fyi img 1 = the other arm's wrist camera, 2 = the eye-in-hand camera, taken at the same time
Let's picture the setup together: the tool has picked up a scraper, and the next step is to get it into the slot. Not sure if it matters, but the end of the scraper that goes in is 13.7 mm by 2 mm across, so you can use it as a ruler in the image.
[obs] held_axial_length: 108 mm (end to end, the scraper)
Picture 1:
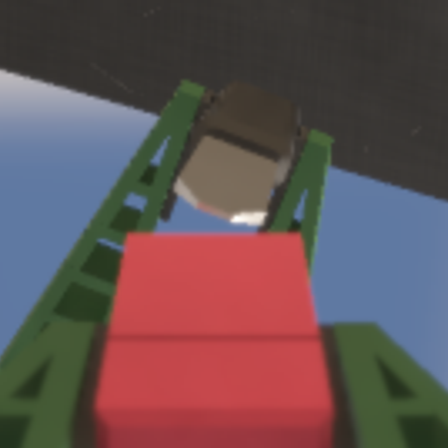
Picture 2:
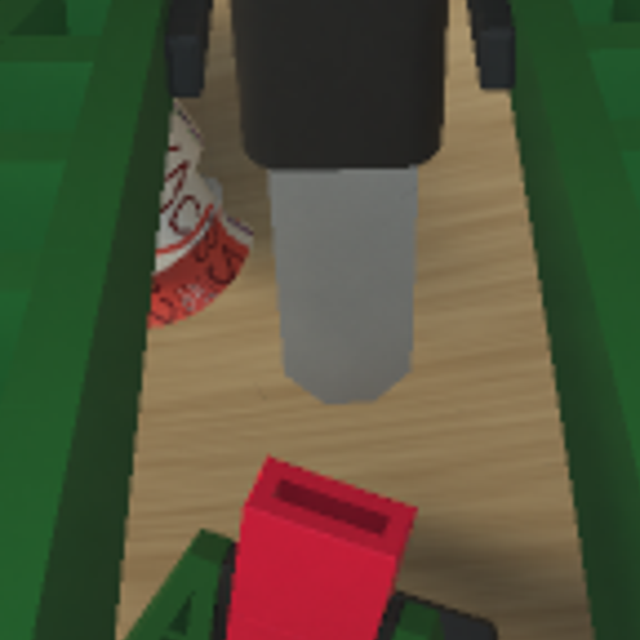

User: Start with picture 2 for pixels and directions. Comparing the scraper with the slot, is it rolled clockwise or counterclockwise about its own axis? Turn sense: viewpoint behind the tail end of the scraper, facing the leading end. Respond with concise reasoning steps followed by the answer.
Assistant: Across its leading end, its midline runs from [324, 400] to [372, 398]
Matched to the slot, that would run from [325, 392] to [371, 406]
So it's rolled about 20° counterclockwise
Answer: Counterclockwise

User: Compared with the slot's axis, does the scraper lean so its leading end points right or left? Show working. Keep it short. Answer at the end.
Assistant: Leading end at [348, 399]
50 mm back along its center line: [342, 137]
If it were straight, that would be at [406, 109]
The difference has a component of 56.7 px left
At about 11.06 px/mm, that's 56.7 / 11.06 = 5.1 mm
Its tail end leans asin(5.1 / 50) = 6° that way, so its leading end points right
Answer: Right

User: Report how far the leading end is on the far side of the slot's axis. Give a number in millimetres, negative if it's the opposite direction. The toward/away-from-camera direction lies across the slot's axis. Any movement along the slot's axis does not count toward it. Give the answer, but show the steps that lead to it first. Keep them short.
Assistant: Leading end at [348, 399], slot at [331, 507]
Gap along the axis ≈ 29.9 mm
Pushed straight in, it lands at [322, 523]
Its miss has a component of 17.8 px toward the camera
Scale that way ≈ 6.86 px/mm
Offset = 17.8 / 6.86 = 2.6 mm
Answer: -2.6

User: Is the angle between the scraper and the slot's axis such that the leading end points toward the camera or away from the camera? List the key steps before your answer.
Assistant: If it were straight, the scraper would be seen about 33° from end-on
It's seen about 28° from end-on
Its tail end leans 33 - 28 = 5° toward the camera, so its leading end points away from the camera
Answer: Away

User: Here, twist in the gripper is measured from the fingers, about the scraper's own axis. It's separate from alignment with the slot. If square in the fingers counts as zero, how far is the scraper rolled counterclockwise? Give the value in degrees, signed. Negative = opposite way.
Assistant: 0
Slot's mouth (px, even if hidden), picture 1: [213, 267]
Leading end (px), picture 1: [215, 211]
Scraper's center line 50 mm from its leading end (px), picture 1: [239, 154]
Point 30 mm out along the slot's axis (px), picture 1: [213, 193]
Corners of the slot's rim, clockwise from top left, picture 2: [280, 478], [390, 516], [383, 536], [271, 497]
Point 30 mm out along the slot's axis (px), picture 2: [357, 381]
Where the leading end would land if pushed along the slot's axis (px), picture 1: [215, 288]
